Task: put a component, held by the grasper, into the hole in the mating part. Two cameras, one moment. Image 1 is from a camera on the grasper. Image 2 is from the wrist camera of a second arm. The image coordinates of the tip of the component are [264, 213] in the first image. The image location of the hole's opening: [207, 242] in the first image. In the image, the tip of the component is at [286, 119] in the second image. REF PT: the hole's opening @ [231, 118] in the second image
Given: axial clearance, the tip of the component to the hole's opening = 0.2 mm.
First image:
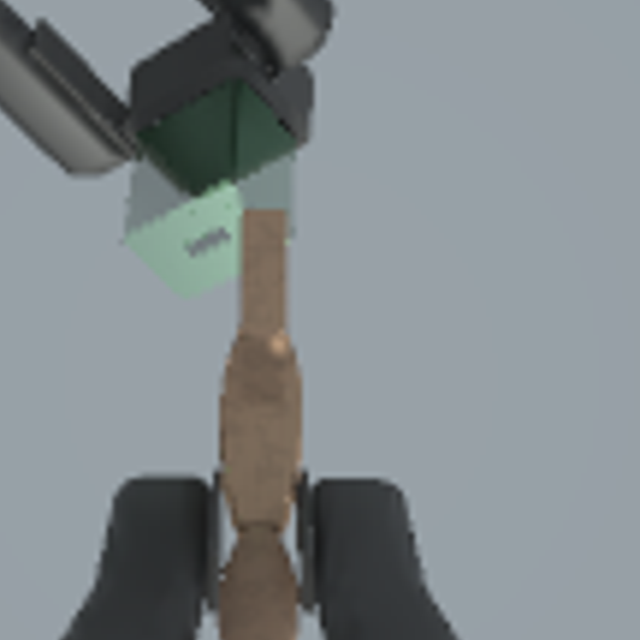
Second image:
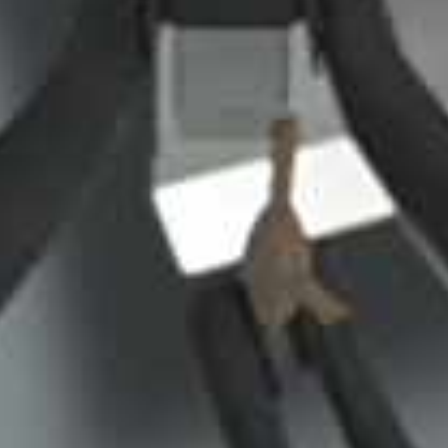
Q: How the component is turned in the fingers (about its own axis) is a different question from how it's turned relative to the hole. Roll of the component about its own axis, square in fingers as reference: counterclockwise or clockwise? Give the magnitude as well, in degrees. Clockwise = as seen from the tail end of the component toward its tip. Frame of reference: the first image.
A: Hard to tell from this view: probably between 9.0 degrees clockwise and 29.0 degrees counterclockwise. A closer look or another angle would help.
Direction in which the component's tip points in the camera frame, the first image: [0.01, -0.82, 0.58]
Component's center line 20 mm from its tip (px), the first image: [261, 407]
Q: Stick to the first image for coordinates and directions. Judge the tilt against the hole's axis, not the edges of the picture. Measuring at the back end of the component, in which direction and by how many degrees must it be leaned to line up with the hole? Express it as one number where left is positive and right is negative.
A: +1.9°
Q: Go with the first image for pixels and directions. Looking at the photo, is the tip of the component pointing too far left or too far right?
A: It's pointing too far left.
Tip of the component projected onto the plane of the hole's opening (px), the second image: [286, 118]
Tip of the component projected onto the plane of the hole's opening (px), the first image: [264, 211]
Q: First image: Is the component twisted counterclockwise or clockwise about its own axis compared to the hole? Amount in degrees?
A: Hard to tell from this view: somewhere between 66.0 degrees clockwise and 28.0 degrees clockwise. A closer look or another angle would help.
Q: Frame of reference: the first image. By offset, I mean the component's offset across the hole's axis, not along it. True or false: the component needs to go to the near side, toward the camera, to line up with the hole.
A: False
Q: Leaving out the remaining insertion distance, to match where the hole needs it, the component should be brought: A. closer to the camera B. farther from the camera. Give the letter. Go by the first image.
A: B
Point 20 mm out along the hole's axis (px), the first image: [191, 418]
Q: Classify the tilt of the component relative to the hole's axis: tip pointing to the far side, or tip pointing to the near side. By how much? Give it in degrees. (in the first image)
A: Near side, 5.8 degrees
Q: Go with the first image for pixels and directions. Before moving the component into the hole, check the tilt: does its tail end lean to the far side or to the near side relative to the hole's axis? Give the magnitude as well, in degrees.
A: Far side, 5.8 degrees
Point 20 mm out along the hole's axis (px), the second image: [230, 260]
